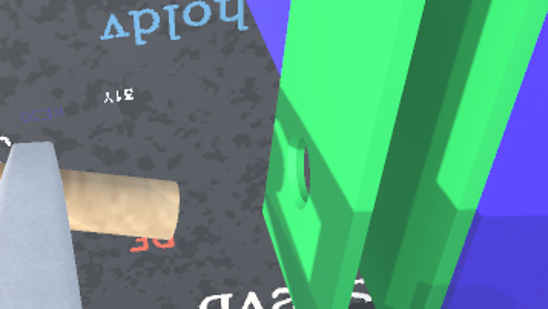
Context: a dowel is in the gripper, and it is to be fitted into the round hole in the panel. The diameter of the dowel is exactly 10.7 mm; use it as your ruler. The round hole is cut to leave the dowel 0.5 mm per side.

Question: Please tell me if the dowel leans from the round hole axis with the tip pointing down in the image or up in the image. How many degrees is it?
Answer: 9.2 deg down

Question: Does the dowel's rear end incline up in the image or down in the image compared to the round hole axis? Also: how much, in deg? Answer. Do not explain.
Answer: 9.2 deg up

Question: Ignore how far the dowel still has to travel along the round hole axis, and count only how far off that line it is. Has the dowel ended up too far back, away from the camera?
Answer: Yes

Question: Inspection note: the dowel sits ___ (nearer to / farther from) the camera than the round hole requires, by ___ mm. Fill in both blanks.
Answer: Farther from, 2.3 mm

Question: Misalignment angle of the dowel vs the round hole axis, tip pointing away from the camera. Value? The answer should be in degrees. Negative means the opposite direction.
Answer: +6.2

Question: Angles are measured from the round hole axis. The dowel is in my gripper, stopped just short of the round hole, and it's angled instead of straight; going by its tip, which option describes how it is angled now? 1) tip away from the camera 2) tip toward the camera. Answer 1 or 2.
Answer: 1
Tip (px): [171, 210]
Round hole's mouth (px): [298, 170]
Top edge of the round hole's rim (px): [296, 137]
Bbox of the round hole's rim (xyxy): [289, 137, 307, 203]
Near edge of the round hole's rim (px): [307, 169]
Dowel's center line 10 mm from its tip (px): [117, 204]
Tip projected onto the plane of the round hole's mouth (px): [296, 203]
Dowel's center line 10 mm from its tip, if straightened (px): [116, 213]
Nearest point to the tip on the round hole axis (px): [171, 177]
